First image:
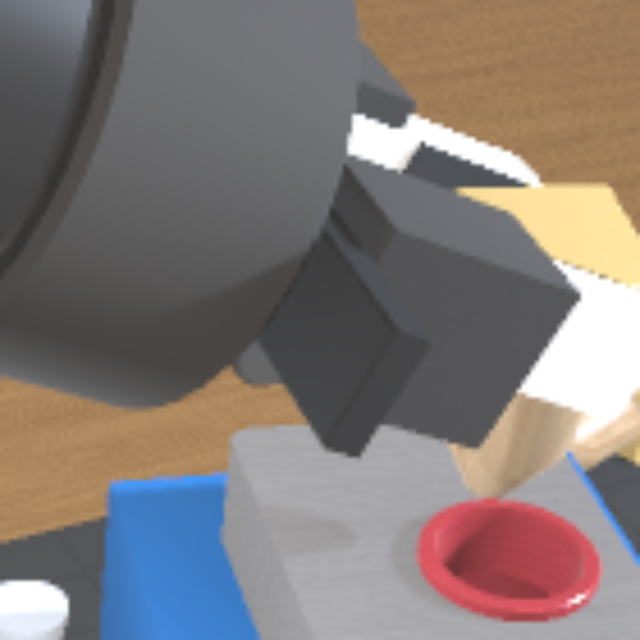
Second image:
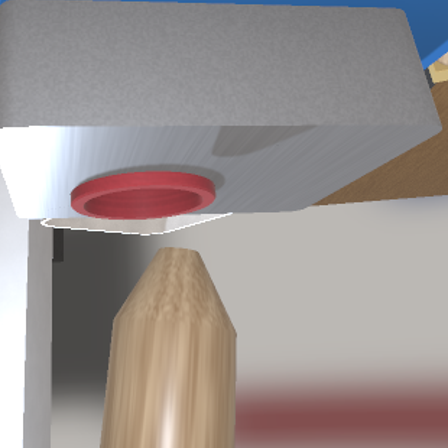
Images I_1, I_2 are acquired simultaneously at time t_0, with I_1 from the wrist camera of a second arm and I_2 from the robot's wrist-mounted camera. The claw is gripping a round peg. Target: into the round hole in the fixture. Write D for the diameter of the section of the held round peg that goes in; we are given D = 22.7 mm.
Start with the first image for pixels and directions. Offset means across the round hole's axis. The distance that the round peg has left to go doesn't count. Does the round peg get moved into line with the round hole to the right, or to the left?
right

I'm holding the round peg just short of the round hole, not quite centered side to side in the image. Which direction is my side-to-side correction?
Rightward.

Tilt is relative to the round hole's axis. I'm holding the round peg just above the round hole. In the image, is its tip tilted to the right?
No

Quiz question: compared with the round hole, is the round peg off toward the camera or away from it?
Away from it

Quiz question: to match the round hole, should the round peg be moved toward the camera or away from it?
Toward it

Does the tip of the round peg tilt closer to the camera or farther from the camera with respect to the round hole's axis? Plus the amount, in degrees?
8° farther

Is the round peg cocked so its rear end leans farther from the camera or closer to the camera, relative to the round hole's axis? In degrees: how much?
8° closer
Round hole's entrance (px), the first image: [510, 551]
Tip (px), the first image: [487, 482]
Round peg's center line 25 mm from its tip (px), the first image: [521, 367]
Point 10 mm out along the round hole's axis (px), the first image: [519, 502]
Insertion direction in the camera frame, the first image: [-0.09, 0.84, 0.53]
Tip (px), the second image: [178, 251]
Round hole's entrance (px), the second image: [143, 204]
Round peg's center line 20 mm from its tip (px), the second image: [171, 365]
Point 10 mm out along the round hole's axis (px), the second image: [146, 254]
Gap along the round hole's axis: 10.2 mm
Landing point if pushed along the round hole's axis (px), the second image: [174, 199]
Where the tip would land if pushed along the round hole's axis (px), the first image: [478, 532]
